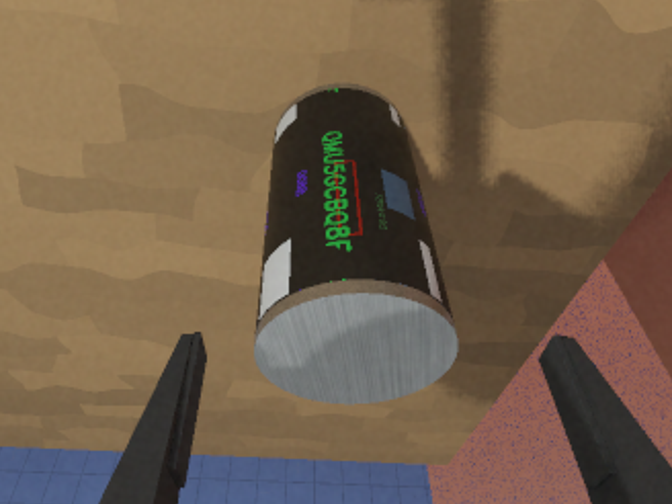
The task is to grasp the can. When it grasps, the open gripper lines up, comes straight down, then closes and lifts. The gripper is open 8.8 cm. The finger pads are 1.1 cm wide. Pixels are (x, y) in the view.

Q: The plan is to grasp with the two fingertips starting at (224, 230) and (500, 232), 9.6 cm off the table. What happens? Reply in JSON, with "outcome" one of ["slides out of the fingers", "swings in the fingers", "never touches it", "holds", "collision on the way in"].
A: {"outcome": "slides out of the fingers"}
